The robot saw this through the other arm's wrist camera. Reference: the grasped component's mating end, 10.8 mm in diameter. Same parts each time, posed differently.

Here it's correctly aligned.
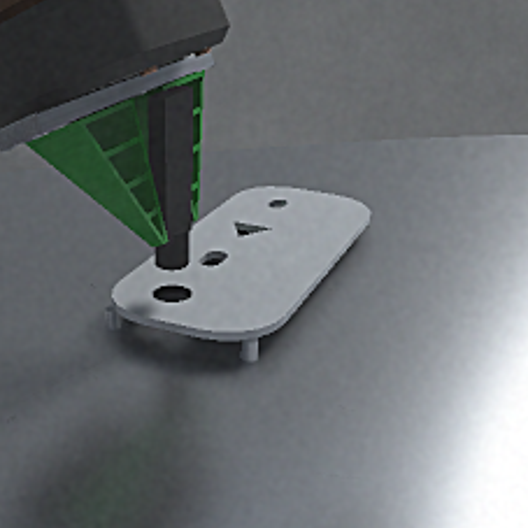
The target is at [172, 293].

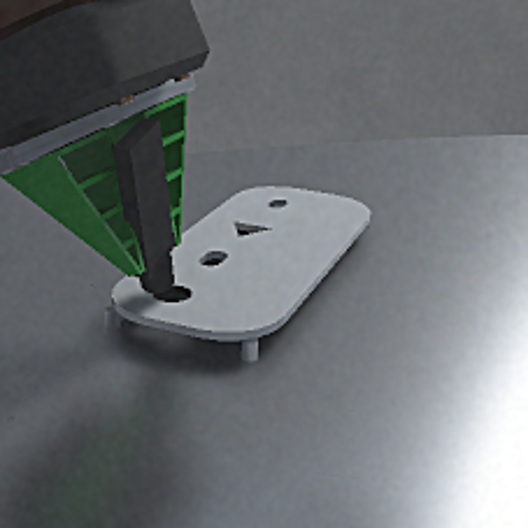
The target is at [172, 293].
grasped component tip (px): [157, 283]
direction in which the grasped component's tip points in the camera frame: [0.09, 0.70, 0.71]

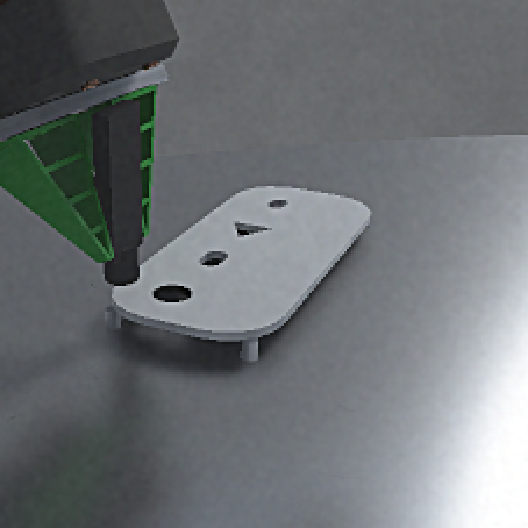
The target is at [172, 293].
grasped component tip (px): [121, 278]
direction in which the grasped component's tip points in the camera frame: [0.00, 0.84, 0.54]
